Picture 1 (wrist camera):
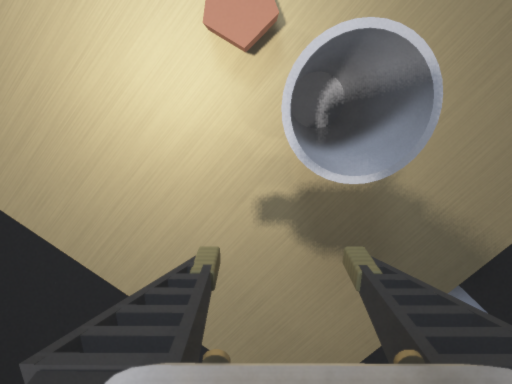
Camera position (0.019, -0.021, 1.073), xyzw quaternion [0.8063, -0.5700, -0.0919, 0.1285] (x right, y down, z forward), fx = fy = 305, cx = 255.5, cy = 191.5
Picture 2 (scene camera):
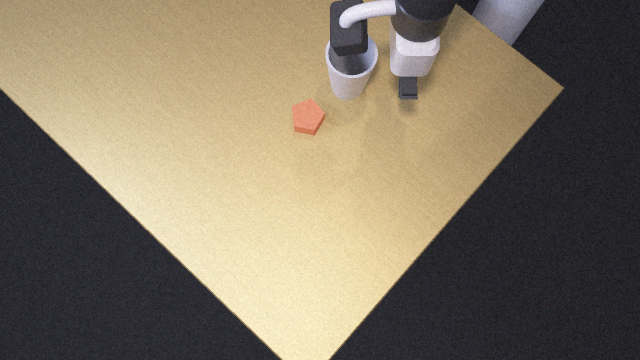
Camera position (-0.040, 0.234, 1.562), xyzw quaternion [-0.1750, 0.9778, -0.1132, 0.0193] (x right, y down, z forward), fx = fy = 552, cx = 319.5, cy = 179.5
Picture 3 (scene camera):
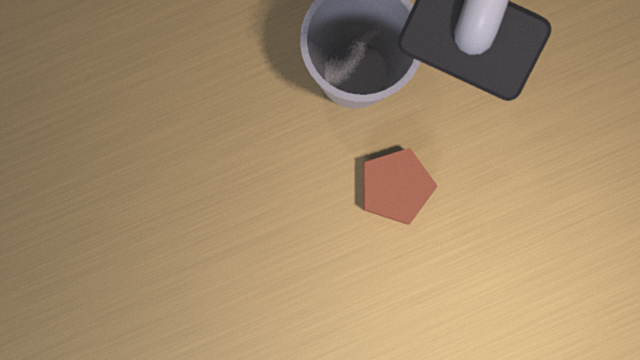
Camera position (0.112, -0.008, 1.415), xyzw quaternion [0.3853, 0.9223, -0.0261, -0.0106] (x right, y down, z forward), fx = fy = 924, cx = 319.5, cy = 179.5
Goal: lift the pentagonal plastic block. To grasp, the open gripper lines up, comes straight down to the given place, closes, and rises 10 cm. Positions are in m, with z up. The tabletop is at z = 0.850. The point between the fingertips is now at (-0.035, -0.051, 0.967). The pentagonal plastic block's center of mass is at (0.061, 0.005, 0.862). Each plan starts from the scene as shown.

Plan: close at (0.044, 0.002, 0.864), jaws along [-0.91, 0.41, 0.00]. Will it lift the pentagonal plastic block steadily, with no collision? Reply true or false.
false

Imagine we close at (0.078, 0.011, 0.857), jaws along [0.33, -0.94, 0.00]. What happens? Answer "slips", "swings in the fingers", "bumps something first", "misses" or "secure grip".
secure grip

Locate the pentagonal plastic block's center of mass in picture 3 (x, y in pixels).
(396, 186)

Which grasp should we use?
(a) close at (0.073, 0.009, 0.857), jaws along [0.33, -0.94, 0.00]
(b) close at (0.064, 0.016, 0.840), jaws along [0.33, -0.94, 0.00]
(a)

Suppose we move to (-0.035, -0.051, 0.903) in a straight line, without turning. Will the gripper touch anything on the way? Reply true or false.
false
